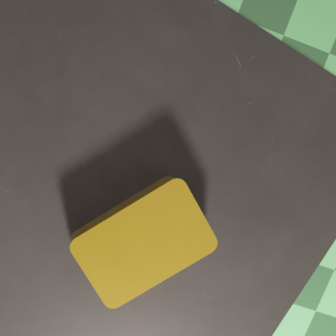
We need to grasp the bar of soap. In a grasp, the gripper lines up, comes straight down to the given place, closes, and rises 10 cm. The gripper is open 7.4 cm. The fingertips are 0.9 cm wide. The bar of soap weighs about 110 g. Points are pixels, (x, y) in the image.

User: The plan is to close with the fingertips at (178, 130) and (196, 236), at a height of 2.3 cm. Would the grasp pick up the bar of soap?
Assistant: No
